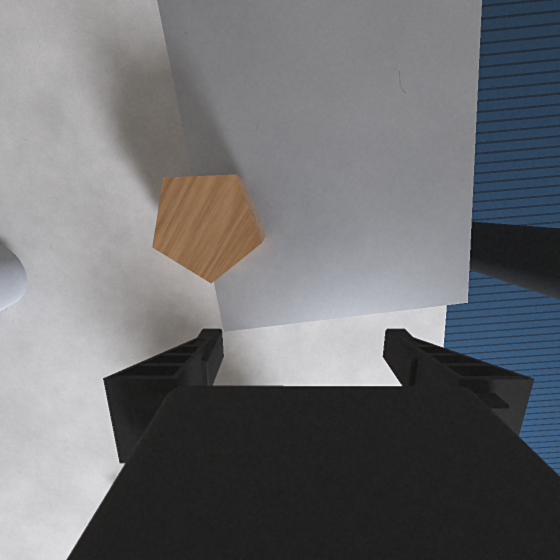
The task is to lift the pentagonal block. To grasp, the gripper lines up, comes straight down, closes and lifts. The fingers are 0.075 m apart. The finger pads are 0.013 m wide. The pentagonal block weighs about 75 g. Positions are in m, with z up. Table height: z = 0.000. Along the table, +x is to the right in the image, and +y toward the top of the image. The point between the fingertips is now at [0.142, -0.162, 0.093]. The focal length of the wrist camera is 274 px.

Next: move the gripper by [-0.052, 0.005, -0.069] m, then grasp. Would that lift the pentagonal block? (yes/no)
no

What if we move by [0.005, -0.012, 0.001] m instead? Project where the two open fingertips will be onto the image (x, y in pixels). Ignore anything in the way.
[234, 368] and [392, 368]

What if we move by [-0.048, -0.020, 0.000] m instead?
[126, 380] and [279, 380]

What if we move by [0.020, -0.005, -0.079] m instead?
[271, 298] and [371, 298]
